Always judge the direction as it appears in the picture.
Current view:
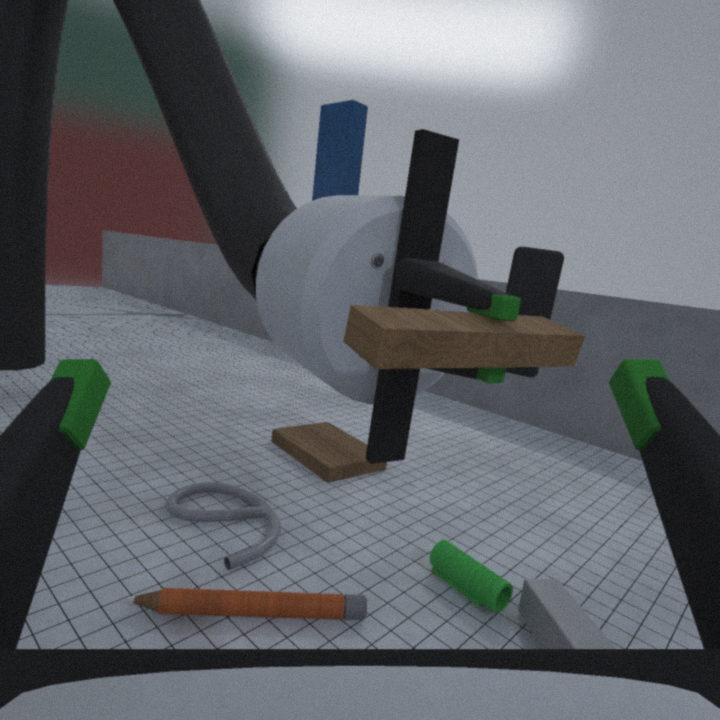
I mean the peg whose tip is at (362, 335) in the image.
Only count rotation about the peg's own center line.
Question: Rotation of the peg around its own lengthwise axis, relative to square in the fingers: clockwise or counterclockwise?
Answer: Clockwise
